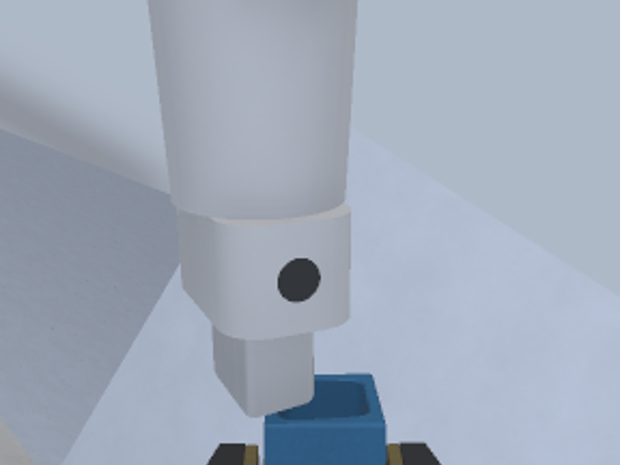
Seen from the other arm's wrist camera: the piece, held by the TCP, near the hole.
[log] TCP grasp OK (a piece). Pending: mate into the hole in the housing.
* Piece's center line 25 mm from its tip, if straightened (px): (261, 216)
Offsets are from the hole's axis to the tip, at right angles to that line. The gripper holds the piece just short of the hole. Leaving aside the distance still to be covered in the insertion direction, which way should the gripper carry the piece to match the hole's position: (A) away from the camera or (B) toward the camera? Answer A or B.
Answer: A
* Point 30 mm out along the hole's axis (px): (323, 194)
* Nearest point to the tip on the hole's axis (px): (323, 382)
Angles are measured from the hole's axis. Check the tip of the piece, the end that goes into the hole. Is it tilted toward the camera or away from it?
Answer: Away from it
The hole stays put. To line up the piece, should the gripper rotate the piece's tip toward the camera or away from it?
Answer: Rotate the tip 8° toward the camera.
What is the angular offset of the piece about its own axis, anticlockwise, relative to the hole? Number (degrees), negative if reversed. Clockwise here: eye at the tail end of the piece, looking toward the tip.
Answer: 22
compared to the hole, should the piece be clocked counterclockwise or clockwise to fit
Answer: clockwise
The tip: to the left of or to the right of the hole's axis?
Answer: Left
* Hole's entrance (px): (323, 396)
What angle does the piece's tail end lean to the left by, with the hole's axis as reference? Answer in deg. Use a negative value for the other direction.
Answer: 0
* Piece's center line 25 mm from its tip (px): (259, 221)
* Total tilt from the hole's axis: 8 degrees
